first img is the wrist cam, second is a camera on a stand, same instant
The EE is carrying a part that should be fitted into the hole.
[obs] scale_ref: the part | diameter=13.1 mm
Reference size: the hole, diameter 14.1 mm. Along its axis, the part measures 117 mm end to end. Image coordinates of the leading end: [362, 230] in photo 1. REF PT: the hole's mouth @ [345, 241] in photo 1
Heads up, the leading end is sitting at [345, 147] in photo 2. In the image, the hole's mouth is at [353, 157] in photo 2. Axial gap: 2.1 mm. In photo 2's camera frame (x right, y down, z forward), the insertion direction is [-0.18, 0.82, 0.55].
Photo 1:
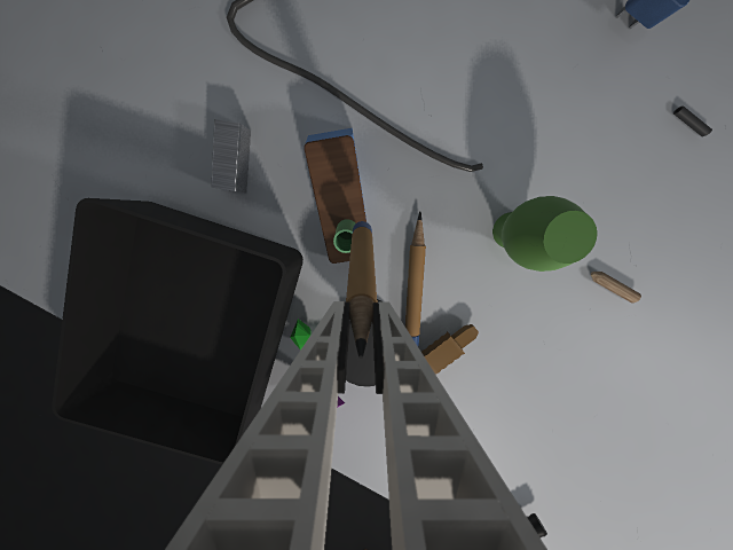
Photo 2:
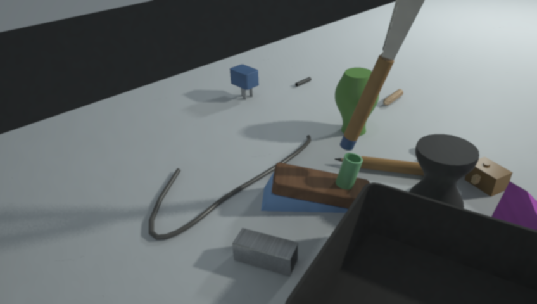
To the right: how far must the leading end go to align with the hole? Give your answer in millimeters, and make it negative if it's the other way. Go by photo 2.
9.7

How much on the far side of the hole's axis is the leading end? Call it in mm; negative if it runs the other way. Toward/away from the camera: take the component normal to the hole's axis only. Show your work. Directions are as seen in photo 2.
Photo 2: leading end at [345, 147], hole at [353, 157]
Photo 1: leading end at [362, 230], hole at [345, 241]
Let g be the gap along the axis, d the offset away from photo 2's camera, and s the offset to the right in photo 2
s ≈ -9.7 mm
In photo 2 it looks 7.1 mm out along the axis: 0.86 g + 0.51 d + 0.01 s = 7.1
In photo 1 it looks 10.1 mm across the axis (right is positive): 1.0 d + 0.05 s = 10.1
Solving: g = 2.1 mm, d = 10.6 mm
So: 10.6

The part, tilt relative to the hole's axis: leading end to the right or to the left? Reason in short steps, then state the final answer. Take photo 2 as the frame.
Leading end at [345, 147]
50 mm back along its center line: [367, 100]
If it were straight, that would be at [362, 98]
The difference has a component of 5.2 px to the right
At about 1.18 px/mm, that's 5.2 / 1.18 = 4.4 mm
Its rear end leans asin(4.4 / 50) = 5° that way, so its leading end points to the left
So: left
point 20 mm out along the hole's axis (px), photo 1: [344, 251]
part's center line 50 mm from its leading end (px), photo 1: [361, 263]
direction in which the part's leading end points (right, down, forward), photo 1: [-0.01, -0.48, 0.88]
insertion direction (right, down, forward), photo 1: [-0.02, -0.41, 0.91]
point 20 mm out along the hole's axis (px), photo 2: [360, 139]
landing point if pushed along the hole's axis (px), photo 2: [345, 149]
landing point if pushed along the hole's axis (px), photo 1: [362, 229]

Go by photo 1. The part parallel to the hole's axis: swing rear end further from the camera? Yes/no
no

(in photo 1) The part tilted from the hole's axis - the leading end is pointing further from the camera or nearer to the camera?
nearer
